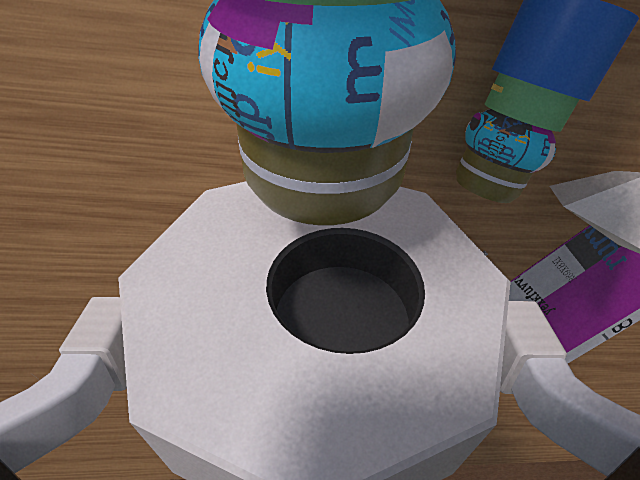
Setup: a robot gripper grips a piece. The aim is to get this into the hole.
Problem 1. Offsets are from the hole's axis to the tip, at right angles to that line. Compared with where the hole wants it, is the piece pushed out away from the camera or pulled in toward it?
Pushed out
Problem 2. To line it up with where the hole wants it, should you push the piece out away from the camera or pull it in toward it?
Pull in
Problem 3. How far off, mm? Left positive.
5.3 mm
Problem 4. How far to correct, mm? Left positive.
-5.3 mm
